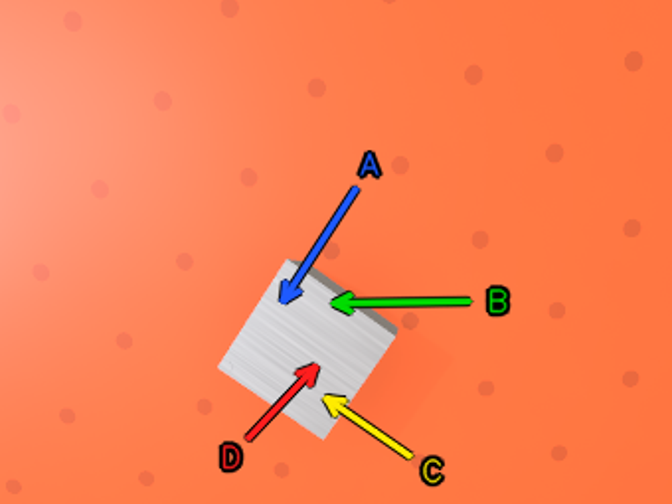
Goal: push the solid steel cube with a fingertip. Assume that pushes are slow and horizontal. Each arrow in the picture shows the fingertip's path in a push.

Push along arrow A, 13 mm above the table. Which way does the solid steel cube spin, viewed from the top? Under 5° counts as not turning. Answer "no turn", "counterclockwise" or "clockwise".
counterclockwise
